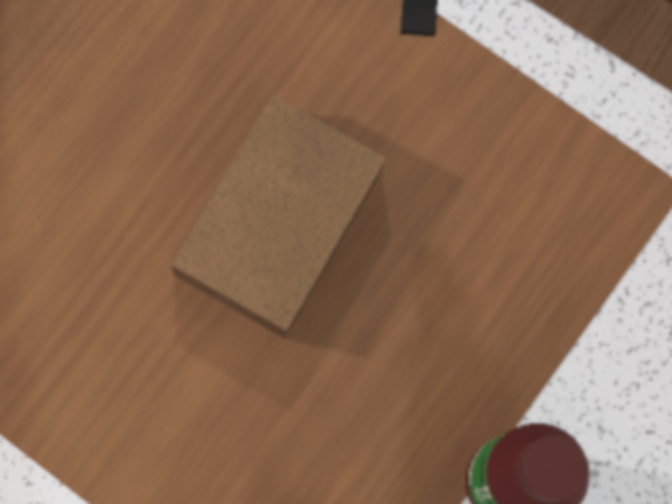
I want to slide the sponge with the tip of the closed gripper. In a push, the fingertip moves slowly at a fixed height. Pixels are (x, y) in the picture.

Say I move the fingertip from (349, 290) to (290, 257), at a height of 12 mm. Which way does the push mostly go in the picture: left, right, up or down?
left

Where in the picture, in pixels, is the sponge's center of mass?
(278, 217)

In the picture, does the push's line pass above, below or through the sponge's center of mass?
Below it

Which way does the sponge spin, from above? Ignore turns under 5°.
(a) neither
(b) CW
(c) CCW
b
